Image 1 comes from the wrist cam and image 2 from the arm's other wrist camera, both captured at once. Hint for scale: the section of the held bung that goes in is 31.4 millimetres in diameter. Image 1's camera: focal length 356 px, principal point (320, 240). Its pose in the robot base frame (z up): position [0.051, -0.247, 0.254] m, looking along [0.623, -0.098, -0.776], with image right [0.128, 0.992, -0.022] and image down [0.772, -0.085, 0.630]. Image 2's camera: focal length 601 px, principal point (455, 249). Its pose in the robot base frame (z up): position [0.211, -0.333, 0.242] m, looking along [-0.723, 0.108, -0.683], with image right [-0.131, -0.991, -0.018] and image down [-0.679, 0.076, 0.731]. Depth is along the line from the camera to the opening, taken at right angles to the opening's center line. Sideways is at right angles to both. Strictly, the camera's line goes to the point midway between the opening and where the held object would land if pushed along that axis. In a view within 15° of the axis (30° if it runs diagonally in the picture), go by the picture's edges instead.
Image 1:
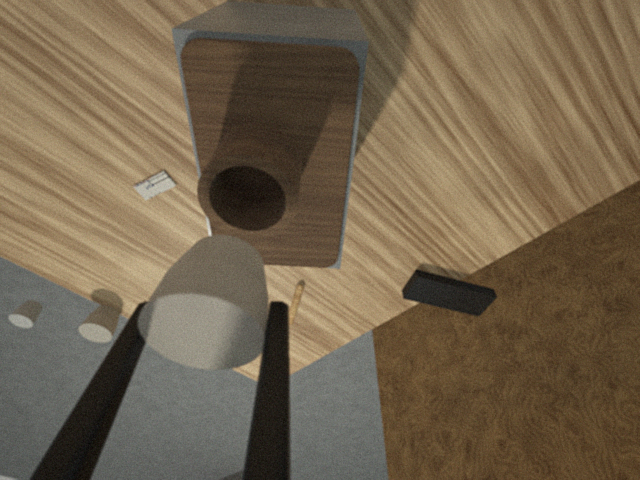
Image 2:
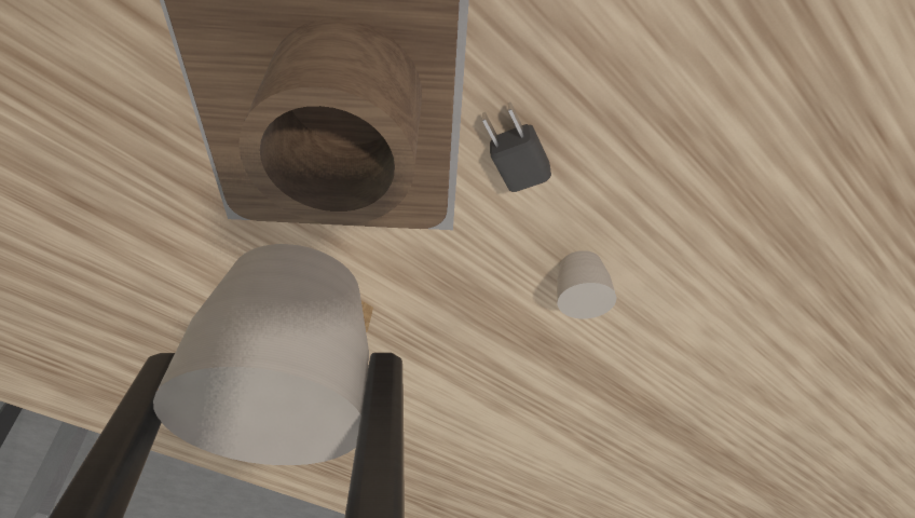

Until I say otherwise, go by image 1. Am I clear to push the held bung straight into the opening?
Yes. It's lined up and straight, so slide it straight in.
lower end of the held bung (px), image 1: (226, 264)
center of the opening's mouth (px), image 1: (247, 200)
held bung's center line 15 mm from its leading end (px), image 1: (215, 298)
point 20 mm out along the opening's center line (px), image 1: (237, 230)
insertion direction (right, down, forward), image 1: [0.02, -0.63, 0.78]
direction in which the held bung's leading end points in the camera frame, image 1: [0.03, -0.63, 0.78]
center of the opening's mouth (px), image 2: (328, 163)
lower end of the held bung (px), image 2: (296, 287)
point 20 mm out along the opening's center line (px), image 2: (312, 222)
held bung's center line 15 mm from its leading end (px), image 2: (279, 353)
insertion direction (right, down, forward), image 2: [0.02, -0.73, 0.68]
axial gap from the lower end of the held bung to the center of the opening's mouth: 38.1 mm
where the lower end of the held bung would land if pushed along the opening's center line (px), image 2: (328, 162)
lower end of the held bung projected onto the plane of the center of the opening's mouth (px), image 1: (247, 200)
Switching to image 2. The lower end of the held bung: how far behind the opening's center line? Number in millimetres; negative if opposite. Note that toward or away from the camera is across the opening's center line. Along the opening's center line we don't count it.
-0.1
